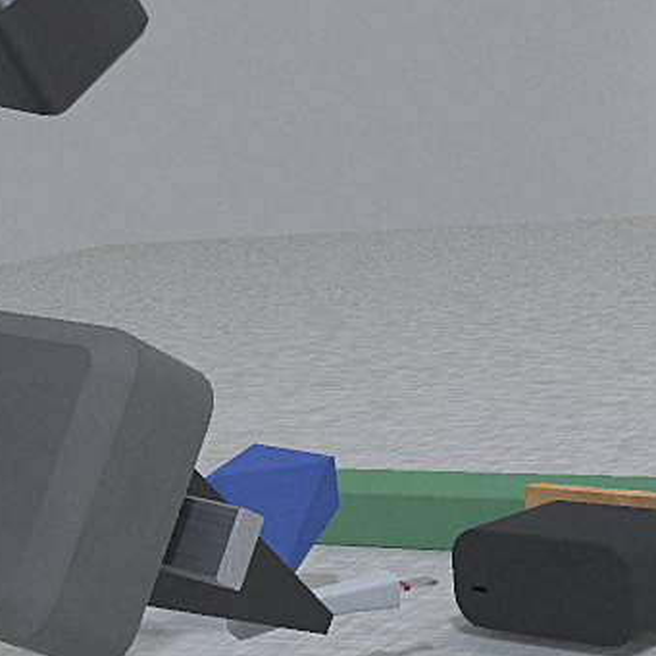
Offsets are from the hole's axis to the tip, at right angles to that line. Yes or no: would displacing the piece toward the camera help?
No

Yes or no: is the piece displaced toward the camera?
Yes

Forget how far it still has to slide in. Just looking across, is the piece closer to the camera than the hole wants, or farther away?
closer

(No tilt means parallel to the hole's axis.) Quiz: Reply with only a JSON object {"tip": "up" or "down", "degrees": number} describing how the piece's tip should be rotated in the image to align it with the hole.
{"tip": "up", "degrees": 7}

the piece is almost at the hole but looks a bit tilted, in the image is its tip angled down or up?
its tip is angled down.

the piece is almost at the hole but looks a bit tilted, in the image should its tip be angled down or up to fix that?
its tip should be angled up.

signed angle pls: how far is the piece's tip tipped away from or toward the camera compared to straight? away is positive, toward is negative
-19°

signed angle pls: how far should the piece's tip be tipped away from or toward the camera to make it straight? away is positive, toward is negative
+19°

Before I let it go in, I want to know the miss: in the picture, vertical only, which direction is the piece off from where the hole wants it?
Up

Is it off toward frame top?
Yes
